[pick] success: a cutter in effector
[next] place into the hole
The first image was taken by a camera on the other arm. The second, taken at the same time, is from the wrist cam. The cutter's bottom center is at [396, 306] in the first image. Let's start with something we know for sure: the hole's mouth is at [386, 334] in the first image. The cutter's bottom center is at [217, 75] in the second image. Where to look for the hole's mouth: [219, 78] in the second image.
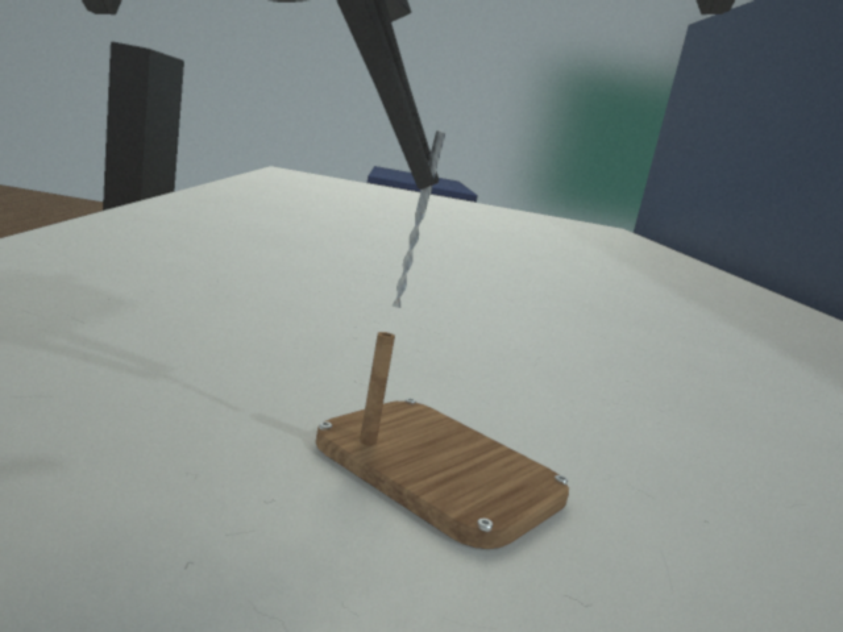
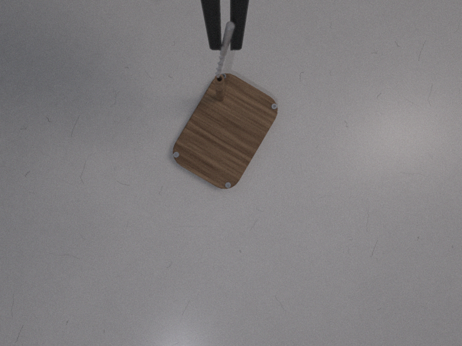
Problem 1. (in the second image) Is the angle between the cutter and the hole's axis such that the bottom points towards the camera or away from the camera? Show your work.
If it were straight, the cutter would be seen about 21° from end-on
It's seen about 18° from end-on
Its top leans 21 - 18 = 3° towards the camera, so its bottom points away from the camera
Final answer: away

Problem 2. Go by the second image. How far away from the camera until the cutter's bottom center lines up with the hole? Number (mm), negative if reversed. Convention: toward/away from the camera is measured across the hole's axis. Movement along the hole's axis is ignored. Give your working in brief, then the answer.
The second image: bottom at [217, 75], hole at [219, 78]
The first image: bottom at [396, 306], hole at [386, 334]
Let g be the gap along the axis, d the offset away from the second image's camera, and s the offset to the right in the second image
s ≈ -1.1 mm
In the second image it looks 1.8 mm out along the axis: 0.35 g + 0.94 d + 0.01 s = 1.8
In the first image it looks 9.0 mm out along the axis: 0.95 g + 0.04 d + 0.3 s = 9.0
Solving: g = 9.9 mm, d = -1.8 mm
Final answer: 1.8

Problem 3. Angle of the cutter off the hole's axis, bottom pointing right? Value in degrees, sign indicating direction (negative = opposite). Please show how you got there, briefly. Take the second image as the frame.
Bottom at [217, 75]
50 mm back along its center line: [228, 31]
If it were straight, that would be at [214, 22]
The difference has a component of 14.2 px right
At about 2.72 px/mm, that's 14.2 / 2.72 = 5.2 mm
Its top leans asin(5.2 / 50) = 6° that way, so its bottom points left
Final answer: -6

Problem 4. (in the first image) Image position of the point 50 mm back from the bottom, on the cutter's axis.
[437, 146]

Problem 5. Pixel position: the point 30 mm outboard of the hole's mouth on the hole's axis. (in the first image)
[402, 241]

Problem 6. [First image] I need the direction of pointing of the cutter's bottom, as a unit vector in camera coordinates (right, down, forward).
[-0.25, 0.95, 0.16]

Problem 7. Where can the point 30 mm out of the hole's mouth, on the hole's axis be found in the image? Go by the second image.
[218, 55]

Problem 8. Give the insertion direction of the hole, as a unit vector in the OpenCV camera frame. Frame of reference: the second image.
[-0.03, 0.01, 1.00]

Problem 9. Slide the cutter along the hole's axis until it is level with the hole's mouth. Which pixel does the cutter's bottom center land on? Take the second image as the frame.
[217, 81]

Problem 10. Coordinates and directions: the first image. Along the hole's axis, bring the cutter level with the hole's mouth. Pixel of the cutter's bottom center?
[391, 336]
